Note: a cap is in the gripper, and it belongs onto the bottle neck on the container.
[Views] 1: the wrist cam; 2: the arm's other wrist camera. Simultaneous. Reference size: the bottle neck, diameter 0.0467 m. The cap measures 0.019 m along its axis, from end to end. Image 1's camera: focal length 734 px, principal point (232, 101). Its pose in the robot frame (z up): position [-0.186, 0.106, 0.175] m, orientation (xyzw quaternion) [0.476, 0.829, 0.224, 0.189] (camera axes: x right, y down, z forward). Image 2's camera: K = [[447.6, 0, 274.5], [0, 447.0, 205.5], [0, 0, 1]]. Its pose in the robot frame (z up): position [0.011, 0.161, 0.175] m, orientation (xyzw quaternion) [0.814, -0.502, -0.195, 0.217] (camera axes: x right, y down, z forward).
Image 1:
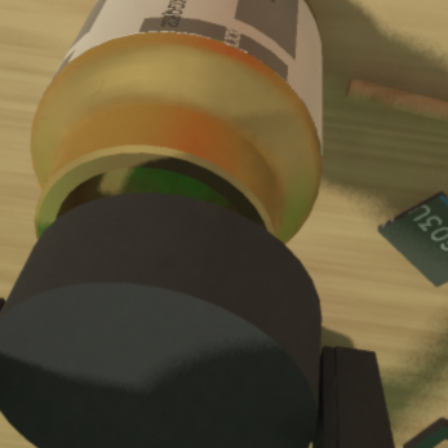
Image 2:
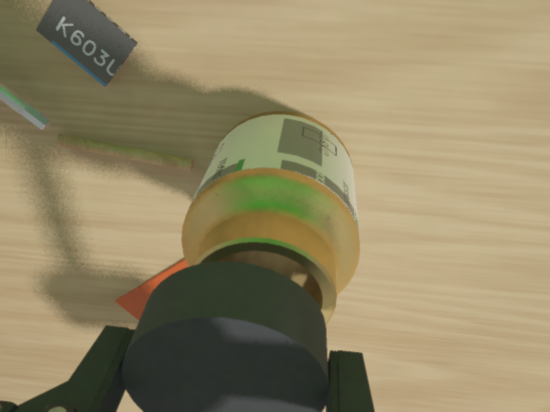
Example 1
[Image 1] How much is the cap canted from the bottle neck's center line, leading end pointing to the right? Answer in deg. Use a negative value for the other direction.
+2
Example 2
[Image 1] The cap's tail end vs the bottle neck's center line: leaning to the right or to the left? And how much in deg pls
2° left
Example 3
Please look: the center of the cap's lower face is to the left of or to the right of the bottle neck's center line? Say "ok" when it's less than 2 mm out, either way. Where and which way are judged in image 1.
right
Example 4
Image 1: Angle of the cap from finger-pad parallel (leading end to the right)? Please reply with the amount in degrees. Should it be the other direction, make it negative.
+2
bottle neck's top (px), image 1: (153, 246)
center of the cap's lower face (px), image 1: (172, 306)
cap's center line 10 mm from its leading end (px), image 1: (159, 353)
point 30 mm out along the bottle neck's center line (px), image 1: (117, 383)
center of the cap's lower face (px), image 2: (235, 329)
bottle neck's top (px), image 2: (261, 298)
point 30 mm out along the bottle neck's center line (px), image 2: (246, 383)
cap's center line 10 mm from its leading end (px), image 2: (230, 358)
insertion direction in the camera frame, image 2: [0.10, -0.55, 0.83]
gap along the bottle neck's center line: 13.3 mm
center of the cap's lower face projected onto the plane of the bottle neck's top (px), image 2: (242, 296)
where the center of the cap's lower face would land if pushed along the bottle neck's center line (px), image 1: (183, 251)
